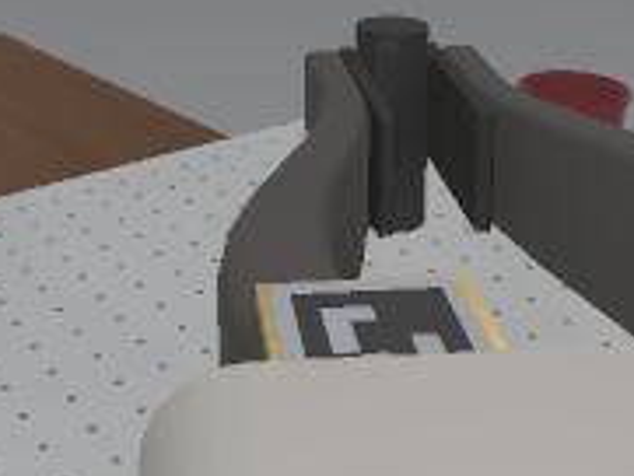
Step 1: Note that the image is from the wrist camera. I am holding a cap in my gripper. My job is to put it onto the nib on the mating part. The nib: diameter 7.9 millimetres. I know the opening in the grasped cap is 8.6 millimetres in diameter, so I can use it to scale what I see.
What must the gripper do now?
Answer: Swing the cap's upper end 3° to the near side, pivoting on its bottom. Move the cap 1.0 mm right and 5.7 mm to the near side. Then push it straight on.
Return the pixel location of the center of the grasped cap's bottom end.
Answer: x=389, y=218
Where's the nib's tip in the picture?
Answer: x=395, y=283
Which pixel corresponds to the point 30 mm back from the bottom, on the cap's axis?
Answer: x=391, y=31
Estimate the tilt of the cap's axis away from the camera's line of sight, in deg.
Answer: 66°
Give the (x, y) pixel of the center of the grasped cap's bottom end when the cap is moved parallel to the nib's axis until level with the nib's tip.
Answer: x=389, y=263
